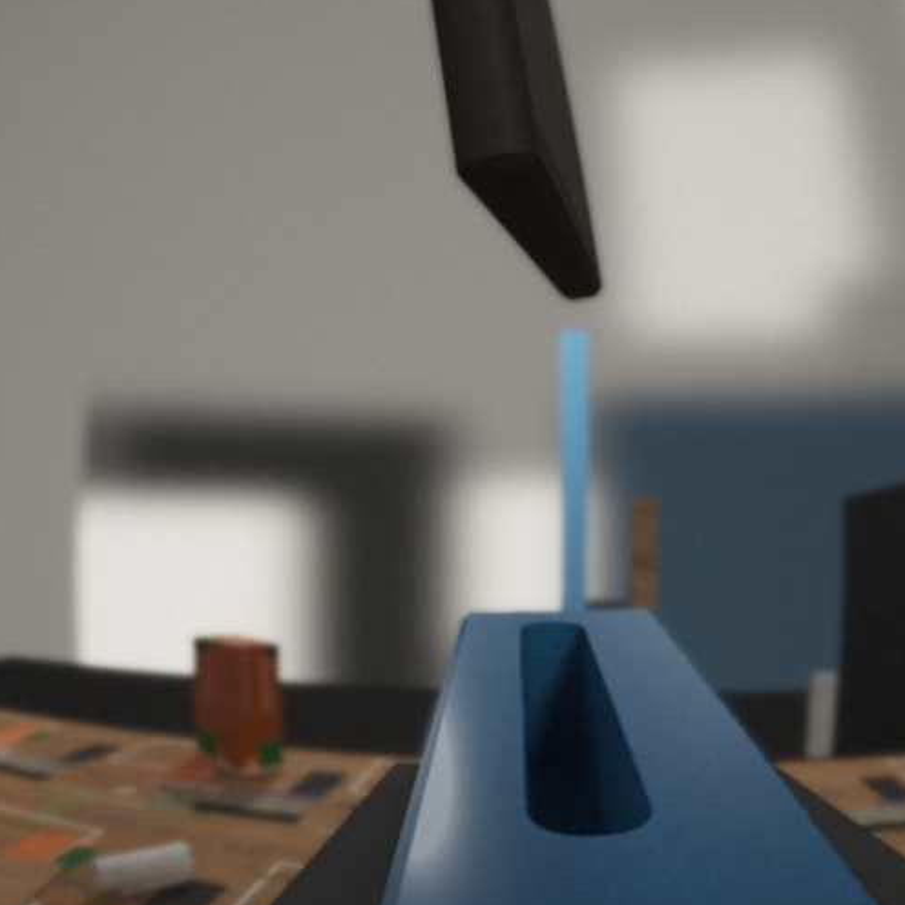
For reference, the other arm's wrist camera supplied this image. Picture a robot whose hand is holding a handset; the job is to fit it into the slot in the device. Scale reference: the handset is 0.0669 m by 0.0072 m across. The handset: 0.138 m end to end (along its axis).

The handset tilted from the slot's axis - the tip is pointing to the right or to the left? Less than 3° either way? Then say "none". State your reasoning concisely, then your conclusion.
Tip at (555, 257)
30 mm back along its center line: (519, 50)
If it were straight, that would be at (548, 49)
The difference has a component of 28.7 px to the left
At about 7.65 px/mm, that's 28.7 / 7.65 = 3.8 mm
Its rear end leans asin(3.8 / 30) = 7° that way, so its tip points to the right
Answer: Right
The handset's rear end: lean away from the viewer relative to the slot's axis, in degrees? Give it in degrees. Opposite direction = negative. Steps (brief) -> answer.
Tip at (555, 257)
30 mm back along its center line: (519, 50)
If it were straight, that would be at (548, 49)
The difference has a component of 1.1 px toward the viewer
At about 3.63 px/mm, that's 1.1 / 3.63 = 0.3 mm
Its rear end leans asin(0.3 / 30) = 1° that way, so its tip points away from the viewer
Answer: -1
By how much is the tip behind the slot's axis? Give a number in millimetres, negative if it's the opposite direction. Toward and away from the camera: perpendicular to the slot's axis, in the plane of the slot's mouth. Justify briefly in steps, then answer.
Tip at (555, 257), slot at (565, 690)
Gap along the axis ≈ 53.4 mm
Pushed straight in, it lands at (559, 683)
Its miss has a component of 6.6 px away from the viewer
Scale that way ≈ 2.59 px/mm
Offset = 6.6 / 2.59 = 2.5 mm
Answer: 2.5
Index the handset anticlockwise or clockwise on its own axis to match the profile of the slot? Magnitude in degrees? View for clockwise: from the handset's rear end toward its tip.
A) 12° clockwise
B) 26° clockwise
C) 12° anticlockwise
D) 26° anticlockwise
C
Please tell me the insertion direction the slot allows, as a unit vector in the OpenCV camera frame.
[0.01, 0.99, 0.15]
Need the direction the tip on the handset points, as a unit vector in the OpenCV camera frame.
[0.14, 0.98, 0.15]
